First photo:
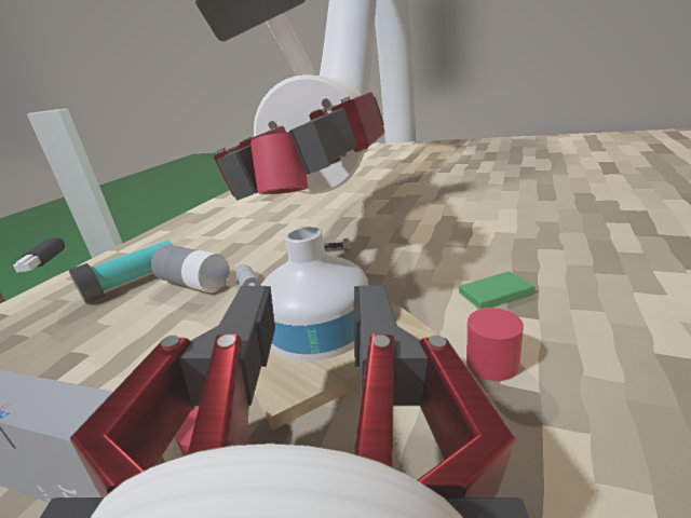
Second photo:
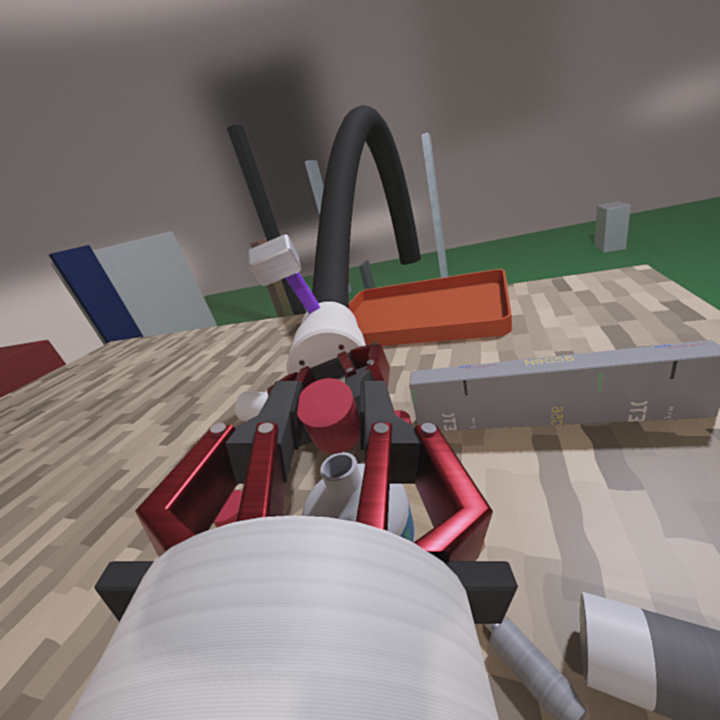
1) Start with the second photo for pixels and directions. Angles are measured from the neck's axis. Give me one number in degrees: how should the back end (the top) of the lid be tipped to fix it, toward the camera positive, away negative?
-20.9°

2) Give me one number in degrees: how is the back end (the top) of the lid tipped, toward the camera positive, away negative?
+20.9°

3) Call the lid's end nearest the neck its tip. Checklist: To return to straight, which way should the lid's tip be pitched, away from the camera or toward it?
The tip should be pitched 20.9° toward the camera.

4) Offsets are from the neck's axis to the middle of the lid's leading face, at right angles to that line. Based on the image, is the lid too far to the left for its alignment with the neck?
No

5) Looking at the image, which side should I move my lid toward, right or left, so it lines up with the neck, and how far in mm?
Left, 5 mm

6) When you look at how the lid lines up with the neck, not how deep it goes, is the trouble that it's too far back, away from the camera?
No

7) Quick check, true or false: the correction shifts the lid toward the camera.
False

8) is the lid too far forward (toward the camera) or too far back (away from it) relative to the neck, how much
too far forward, 2 mm
